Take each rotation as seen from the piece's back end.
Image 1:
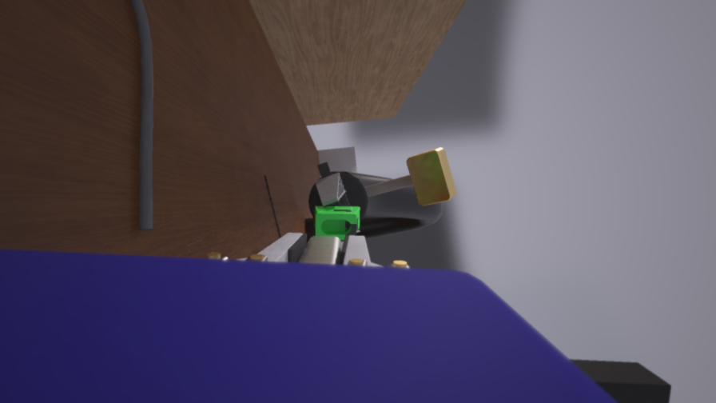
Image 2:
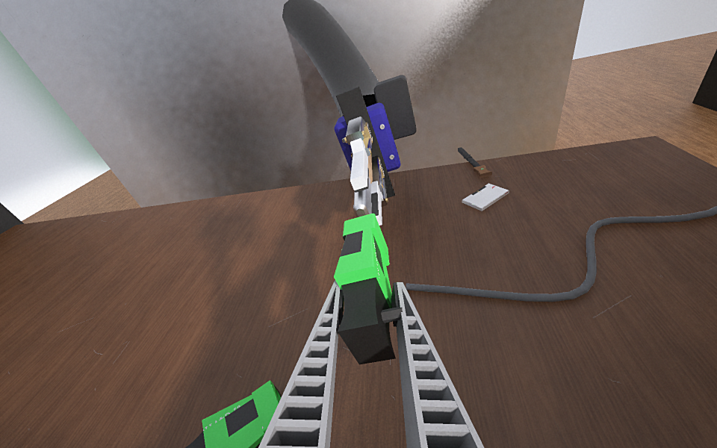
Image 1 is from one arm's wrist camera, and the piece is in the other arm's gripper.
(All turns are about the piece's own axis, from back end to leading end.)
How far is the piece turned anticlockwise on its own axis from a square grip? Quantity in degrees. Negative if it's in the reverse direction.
+21
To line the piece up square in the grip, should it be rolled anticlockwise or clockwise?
clockwise
